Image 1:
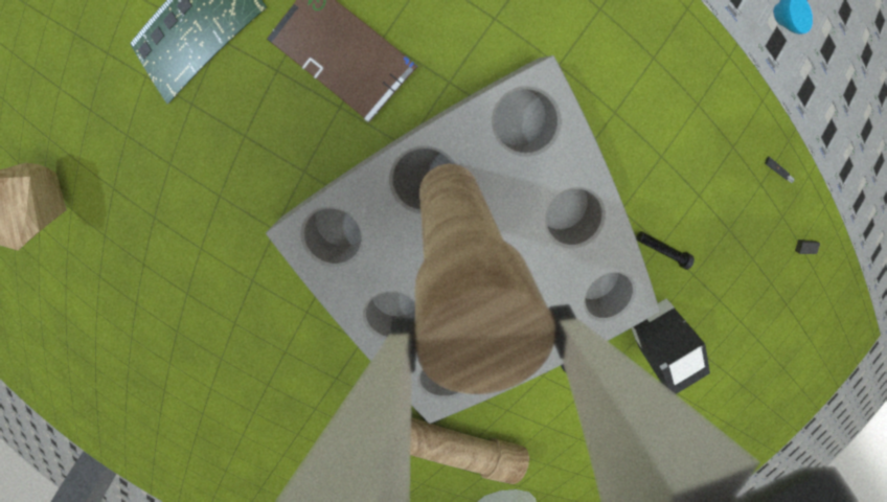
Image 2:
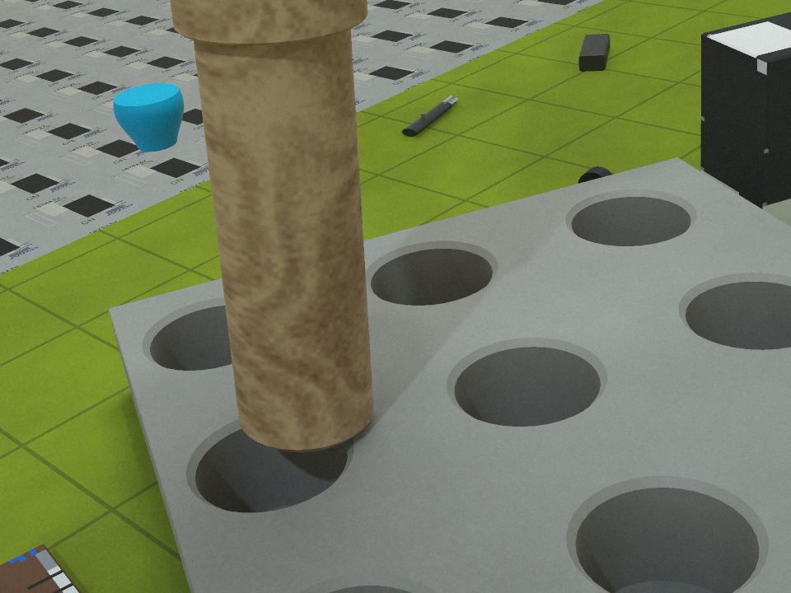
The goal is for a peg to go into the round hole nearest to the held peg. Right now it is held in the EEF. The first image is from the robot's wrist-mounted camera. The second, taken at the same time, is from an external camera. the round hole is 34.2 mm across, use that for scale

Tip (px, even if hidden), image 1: (448, 190)
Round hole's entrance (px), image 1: (424, 180)
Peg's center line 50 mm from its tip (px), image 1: (459, 230)
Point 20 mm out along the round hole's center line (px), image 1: (423, 190)
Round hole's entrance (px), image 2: (270, 457)
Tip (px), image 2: (307, 419)
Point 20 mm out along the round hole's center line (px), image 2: (254, 382)
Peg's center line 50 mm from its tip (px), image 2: (289, 218)
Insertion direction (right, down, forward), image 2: [0.12, 0.87, 0.48]
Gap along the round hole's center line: 1 mm
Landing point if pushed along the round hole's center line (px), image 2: (308, 423)
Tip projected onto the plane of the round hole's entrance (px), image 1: (448, 189)

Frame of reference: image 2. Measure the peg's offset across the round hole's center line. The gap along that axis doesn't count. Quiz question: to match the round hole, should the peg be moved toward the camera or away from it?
Toward it

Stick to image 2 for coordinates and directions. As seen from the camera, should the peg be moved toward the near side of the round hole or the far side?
near

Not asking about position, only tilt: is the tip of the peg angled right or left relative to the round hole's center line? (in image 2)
Left

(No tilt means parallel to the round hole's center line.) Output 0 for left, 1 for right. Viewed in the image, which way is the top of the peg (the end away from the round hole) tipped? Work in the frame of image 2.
1

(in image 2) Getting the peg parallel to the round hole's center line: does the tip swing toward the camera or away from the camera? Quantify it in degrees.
Away, 1°

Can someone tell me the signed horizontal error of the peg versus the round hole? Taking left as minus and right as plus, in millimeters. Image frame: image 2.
+10 mm

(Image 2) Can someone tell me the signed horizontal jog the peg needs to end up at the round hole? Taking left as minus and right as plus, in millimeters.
-10 mm
